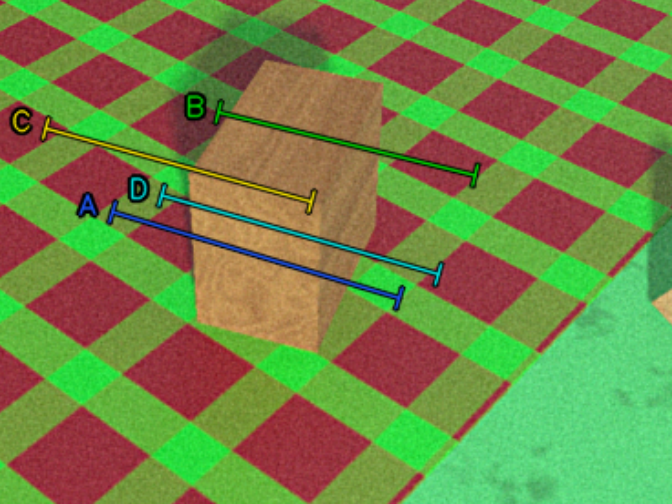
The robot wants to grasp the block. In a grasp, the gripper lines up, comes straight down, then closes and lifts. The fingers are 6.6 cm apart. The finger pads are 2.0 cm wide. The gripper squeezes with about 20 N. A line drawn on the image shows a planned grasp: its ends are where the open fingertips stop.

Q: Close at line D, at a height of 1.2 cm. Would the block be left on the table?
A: No.
